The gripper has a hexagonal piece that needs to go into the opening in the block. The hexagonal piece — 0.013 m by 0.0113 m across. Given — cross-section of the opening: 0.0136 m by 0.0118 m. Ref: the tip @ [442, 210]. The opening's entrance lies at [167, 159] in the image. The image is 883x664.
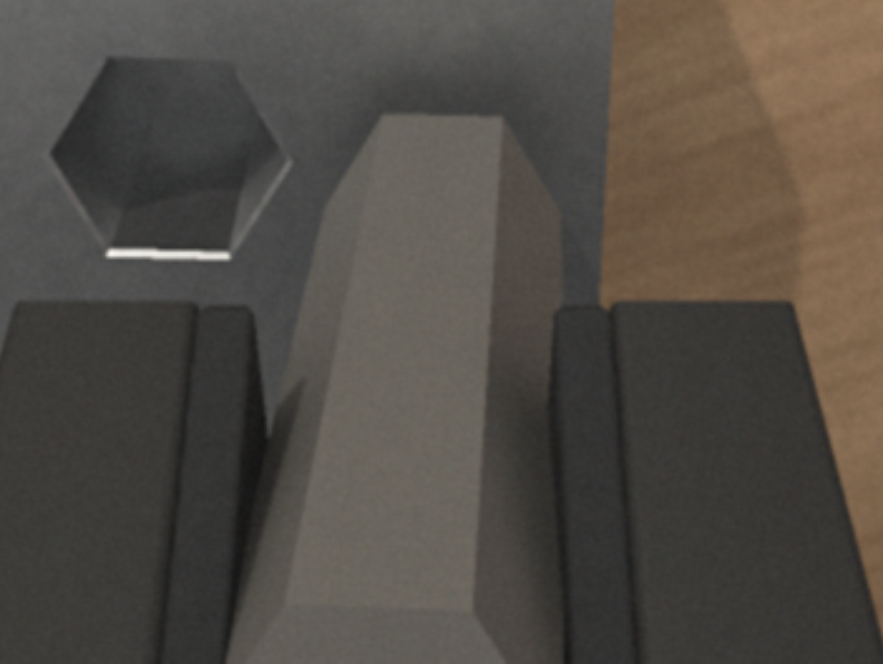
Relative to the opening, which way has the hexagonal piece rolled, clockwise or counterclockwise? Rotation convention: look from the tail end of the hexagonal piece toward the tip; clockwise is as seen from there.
Counterclockwise

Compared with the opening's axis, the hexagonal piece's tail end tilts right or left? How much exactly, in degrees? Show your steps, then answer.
Tip at [442, 210]
30 mm back along its center line: [400, 570]
If it were straight, that would be at [439, 572]
The difference has a component of 38.4 px left
At about 24.94 px/mm, that's 38.4 / 24.94 = 1.5 mm
Its tail end leans asin(1.5 / 30) = 3° that way, so its tip points right
Answer: 3 degrees left

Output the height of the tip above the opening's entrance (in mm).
3.7

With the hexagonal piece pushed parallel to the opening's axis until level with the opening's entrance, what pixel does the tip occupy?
[443, 179]
